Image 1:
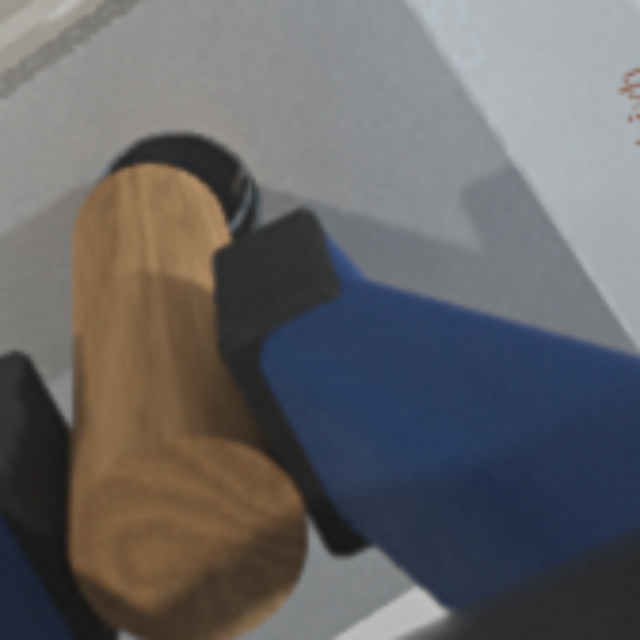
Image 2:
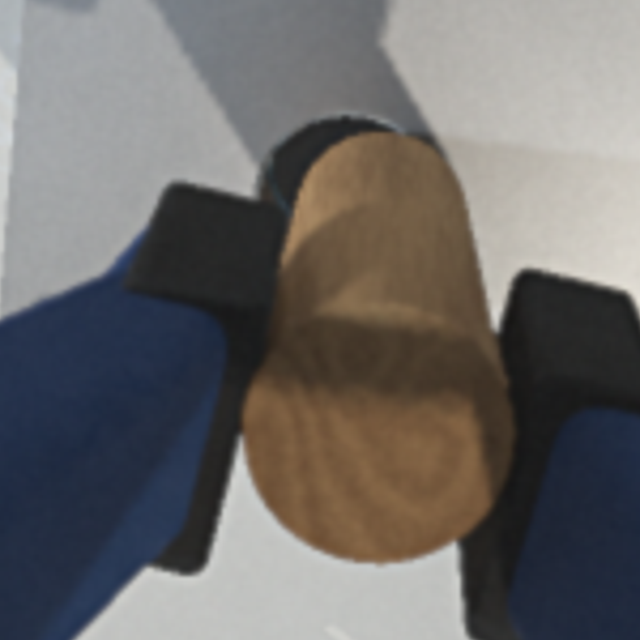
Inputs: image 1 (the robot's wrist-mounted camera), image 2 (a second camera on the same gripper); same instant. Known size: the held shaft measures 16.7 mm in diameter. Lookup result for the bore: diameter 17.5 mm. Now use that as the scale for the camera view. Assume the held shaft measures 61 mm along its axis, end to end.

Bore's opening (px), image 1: (176, 213)
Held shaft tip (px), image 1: (150, 237)
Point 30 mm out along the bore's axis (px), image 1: (180, 300)
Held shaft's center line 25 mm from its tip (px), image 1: (162, 332)
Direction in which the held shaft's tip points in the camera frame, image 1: [-0.06, -0.28, 0.96]
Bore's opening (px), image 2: (347, 203)
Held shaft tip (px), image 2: (381, 216)
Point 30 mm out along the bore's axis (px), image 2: (333, 313)
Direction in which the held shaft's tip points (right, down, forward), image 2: [0.00, -0.12, 0.99]
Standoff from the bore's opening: 2.7 mm
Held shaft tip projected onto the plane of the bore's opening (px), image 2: (382, 208)
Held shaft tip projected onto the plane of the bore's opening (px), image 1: (150, 230)

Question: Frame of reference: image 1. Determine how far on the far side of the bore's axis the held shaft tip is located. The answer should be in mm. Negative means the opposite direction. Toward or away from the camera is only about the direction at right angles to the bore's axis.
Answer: +1.9

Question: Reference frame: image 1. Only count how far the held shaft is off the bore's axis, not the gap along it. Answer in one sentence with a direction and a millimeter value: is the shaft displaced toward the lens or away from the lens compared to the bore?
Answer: It is displaced 1.9 mm away from the lens.

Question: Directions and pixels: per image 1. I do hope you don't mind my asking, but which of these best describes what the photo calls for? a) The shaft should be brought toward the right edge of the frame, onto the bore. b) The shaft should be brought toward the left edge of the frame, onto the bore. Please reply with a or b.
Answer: a

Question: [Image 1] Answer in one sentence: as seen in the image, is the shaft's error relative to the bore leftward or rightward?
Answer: Its error is leftward.

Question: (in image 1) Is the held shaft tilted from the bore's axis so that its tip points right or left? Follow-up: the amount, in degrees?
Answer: 3° left

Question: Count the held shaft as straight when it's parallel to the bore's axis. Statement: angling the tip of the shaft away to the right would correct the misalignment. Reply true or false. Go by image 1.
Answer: true

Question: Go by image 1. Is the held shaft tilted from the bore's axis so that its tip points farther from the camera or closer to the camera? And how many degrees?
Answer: 4° closer

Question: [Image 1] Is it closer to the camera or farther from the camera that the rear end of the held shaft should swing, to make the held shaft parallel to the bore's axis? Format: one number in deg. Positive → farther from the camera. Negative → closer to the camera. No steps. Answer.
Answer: -4
